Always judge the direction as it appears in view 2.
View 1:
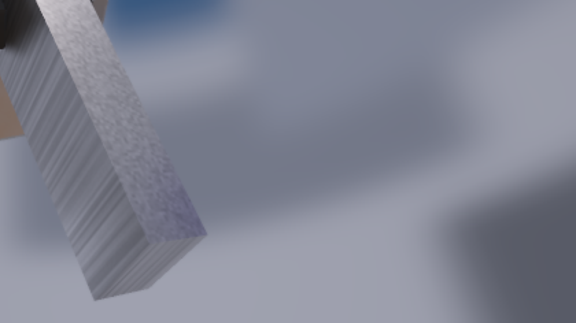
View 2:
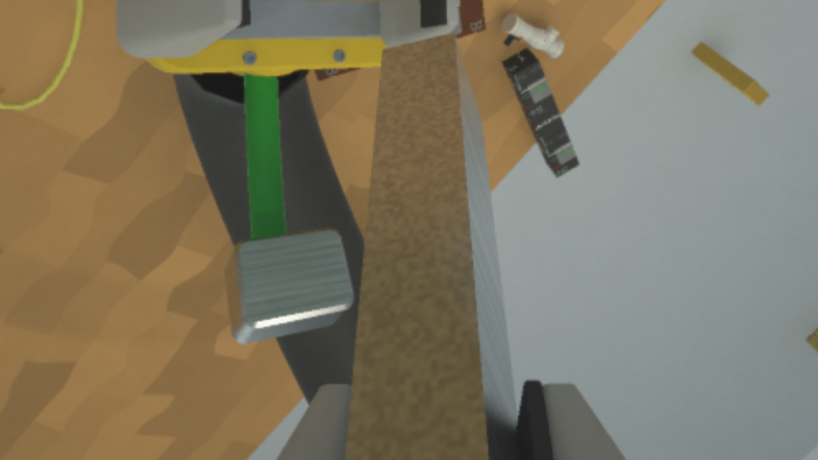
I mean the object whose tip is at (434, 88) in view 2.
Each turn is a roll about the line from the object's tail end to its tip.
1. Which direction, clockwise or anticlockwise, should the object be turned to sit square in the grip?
clockwise
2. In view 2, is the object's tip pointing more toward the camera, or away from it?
away
